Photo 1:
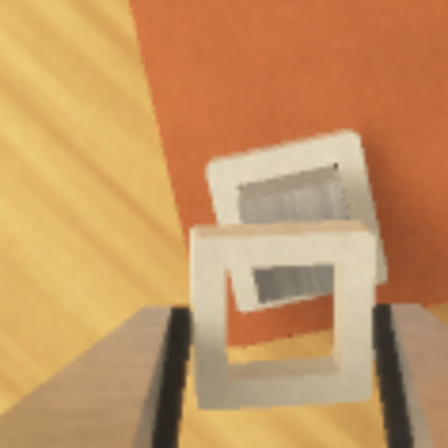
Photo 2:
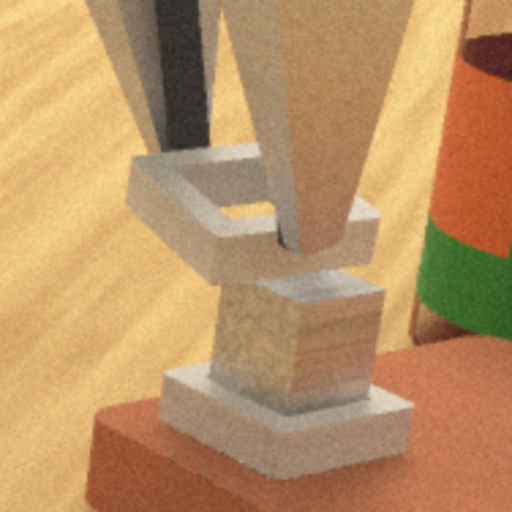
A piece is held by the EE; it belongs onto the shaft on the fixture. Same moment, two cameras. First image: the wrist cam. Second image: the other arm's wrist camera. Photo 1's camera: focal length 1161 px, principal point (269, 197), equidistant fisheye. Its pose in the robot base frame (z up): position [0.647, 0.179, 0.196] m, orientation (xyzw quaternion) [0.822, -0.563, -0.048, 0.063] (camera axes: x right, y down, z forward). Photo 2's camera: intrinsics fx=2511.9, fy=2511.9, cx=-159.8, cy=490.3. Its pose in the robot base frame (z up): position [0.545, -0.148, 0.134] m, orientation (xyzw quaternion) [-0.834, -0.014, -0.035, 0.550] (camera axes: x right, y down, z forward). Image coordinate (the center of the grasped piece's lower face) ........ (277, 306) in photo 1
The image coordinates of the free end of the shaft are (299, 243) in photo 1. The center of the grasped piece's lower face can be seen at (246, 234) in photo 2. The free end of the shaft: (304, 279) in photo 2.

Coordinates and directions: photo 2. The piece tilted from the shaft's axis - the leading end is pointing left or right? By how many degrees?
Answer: left, 2 deg
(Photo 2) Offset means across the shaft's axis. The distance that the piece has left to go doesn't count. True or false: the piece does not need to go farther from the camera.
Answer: False
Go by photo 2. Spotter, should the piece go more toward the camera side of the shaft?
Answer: No
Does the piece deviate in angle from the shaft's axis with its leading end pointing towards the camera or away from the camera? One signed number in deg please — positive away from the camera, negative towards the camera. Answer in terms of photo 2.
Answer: 9
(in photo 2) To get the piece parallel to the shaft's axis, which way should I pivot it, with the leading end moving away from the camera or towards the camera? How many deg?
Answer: towards, 9 deg
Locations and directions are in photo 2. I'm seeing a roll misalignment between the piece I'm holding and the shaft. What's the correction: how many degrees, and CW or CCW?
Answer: 12° CCW
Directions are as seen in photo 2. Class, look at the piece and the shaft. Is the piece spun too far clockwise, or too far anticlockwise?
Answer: clockwise
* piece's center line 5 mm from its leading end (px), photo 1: (283, 318)
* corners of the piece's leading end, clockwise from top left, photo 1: (188, 225), (364, 218), (361, 382), (192, 392)
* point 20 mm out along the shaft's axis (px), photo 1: (302, 274)
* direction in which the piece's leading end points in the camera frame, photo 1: [-0.14, -0.22, 0.97]
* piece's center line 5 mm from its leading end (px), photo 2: (252, 199)
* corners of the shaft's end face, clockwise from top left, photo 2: (223, 269), (305, 256), (386, 289), (303, 304)
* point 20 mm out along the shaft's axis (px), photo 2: (327, 130)
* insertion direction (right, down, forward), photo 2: [-0.07, 0.92, 0.39]
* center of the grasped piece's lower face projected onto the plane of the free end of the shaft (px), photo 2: (240, 275)
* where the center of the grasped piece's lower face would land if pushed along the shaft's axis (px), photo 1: (277, 297)
